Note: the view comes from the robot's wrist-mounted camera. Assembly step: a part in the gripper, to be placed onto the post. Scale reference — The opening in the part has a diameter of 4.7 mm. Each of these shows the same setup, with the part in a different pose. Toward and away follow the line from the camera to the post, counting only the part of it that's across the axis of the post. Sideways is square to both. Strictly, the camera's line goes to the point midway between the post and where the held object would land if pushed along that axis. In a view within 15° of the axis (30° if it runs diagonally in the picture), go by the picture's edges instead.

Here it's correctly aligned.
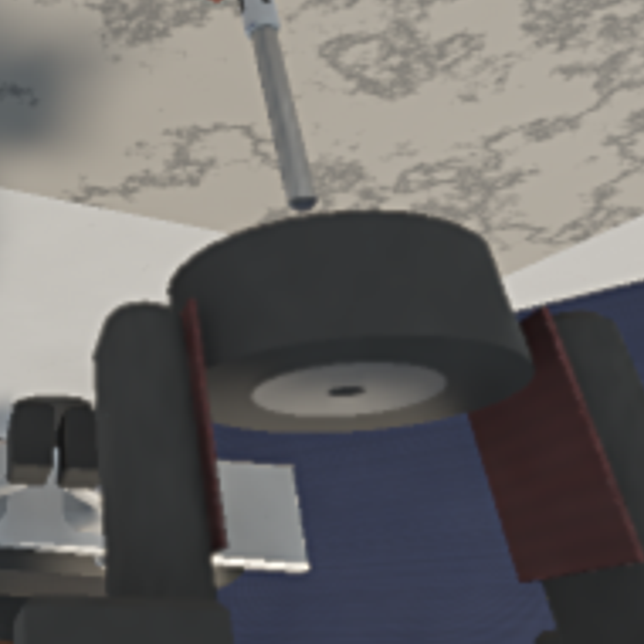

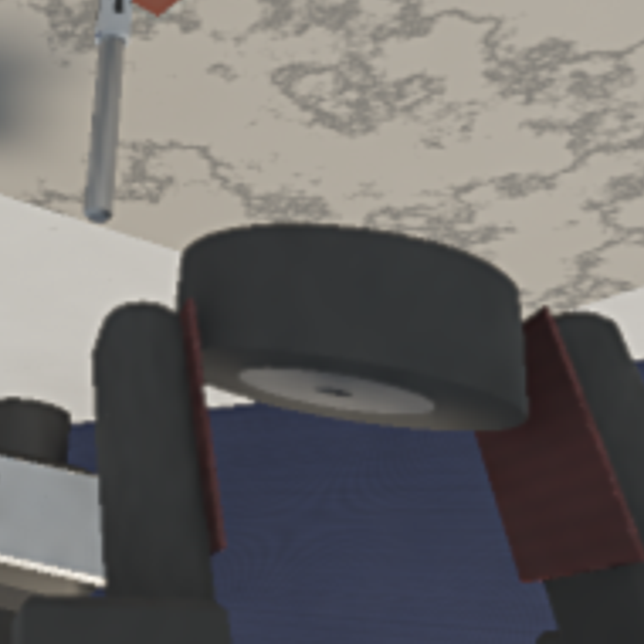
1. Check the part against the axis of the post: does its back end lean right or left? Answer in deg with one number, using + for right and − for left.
-6
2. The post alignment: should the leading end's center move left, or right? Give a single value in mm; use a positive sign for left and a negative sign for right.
32.9

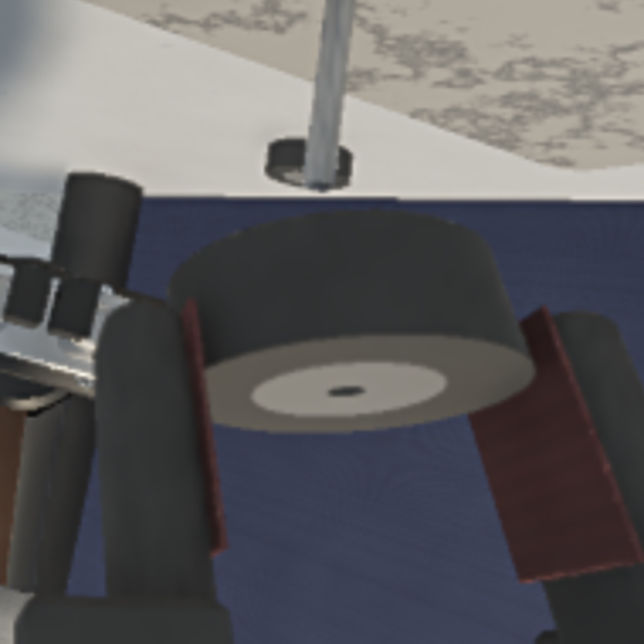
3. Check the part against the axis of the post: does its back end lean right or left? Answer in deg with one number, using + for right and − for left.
17
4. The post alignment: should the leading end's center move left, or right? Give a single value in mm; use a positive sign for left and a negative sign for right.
1.7

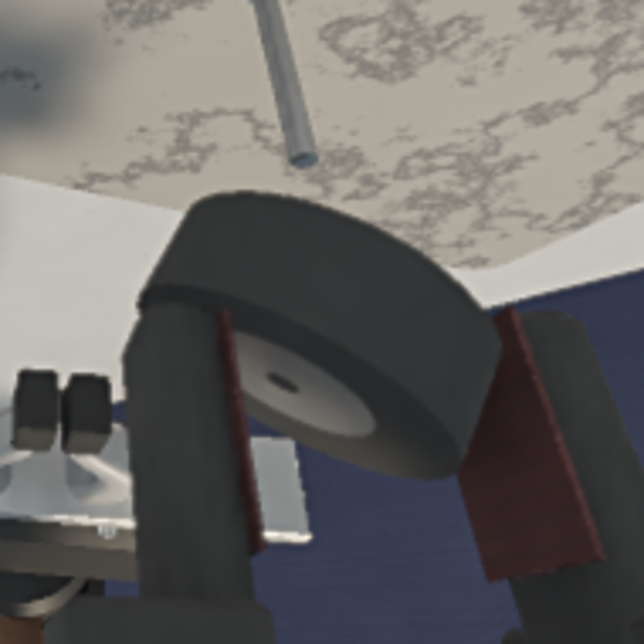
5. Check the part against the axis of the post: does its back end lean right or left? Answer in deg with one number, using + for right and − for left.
-32
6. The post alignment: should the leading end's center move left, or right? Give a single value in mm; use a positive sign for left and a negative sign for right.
-0.8
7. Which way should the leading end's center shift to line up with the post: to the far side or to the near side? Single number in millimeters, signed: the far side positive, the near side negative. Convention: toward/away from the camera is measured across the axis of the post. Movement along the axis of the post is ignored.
-0.7

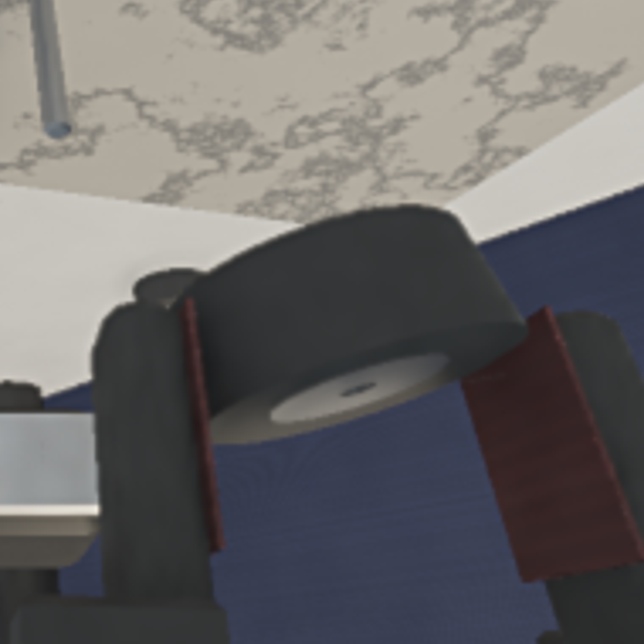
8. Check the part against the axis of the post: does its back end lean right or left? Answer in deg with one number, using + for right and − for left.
9
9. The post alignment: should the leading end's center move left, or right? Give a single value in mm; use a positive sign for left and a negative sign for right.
30.0
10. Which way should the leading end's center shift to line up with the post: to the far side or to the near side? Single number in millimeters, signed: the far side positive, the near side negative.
-14.7

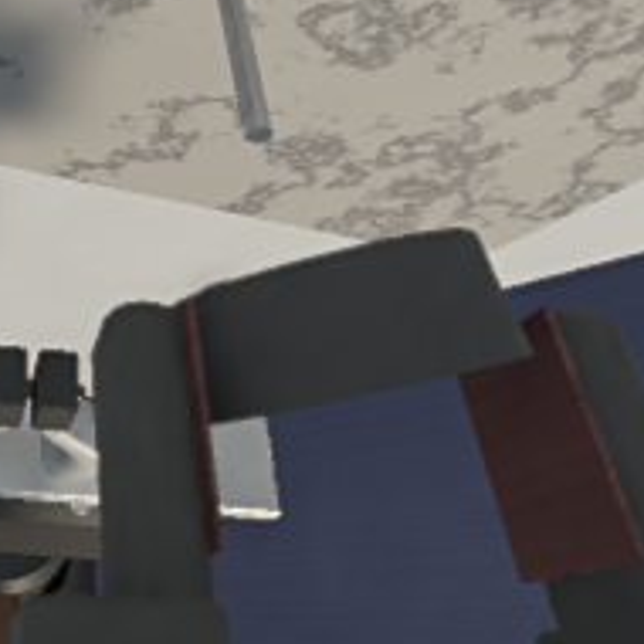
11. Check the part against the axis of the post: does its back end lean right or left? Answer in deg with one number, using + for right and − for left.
8
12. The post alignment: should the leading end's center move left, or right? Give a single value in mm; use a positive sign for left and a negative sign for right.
2.8

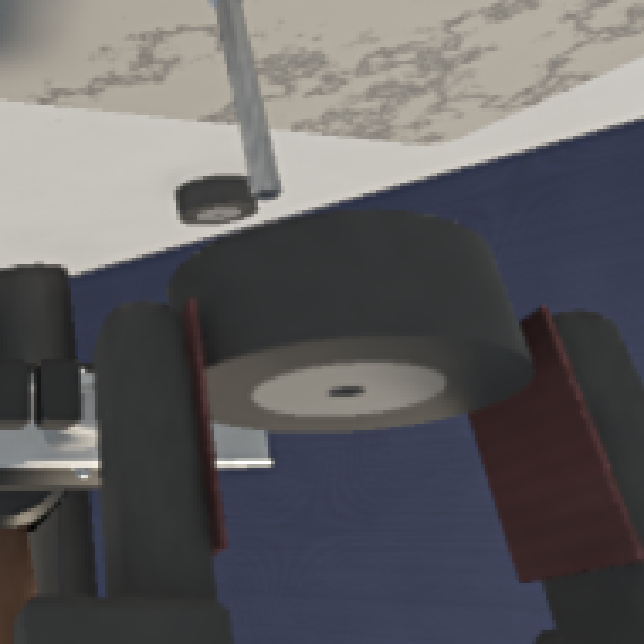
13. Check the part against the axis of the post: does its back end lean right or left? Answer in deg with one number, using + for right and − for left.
0
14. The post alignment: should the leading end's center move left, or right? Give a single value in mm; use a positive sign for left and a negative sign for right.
4.6

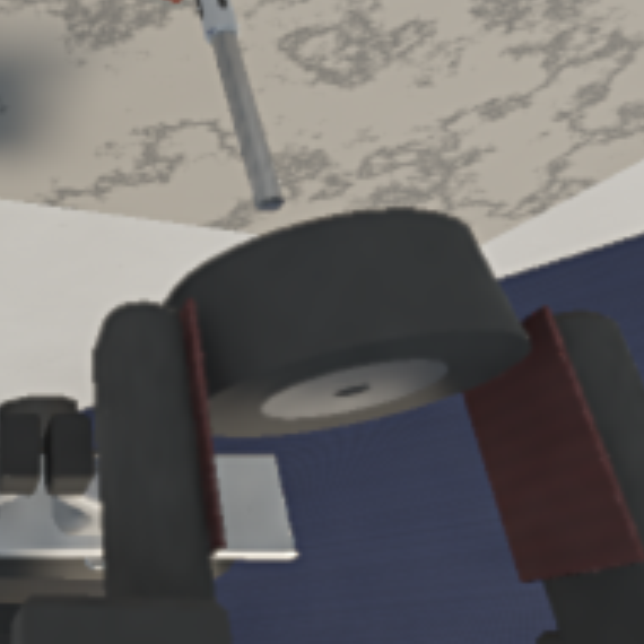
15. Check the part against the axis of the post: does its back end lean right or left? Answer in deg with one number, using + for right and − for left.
4
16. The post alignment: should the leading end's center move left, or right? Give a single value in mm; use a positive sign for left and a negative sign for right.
2.4
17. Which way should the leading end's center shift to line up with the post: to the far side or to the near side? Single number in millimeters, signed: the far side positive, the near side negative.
1.7
